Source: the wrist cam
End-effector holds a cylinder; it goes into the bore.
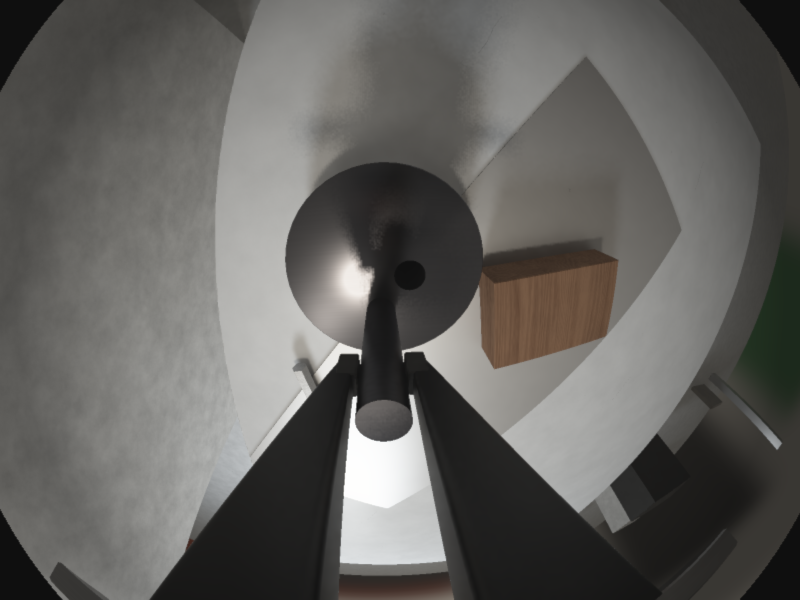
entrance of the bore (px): [410, 275]
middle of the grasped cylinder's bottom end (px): [380, 311]
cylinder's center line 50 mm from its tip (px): [381, 348]
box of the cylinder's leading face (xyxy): [366, 297, 395, 324]
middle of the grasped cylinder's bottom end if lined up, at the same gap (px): [410, 276]
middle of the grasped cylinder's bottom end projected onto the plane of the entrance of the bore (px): [380, 310]
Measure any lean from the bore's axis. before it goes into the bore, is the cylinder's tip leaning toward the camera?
no
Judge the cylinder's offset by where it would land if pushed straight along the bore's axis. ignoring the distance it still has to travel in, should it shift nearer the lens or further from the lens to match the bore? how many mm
nearer the lens, 20 mm
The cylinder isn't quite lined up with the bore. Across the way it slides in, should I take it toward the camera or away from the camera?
toward
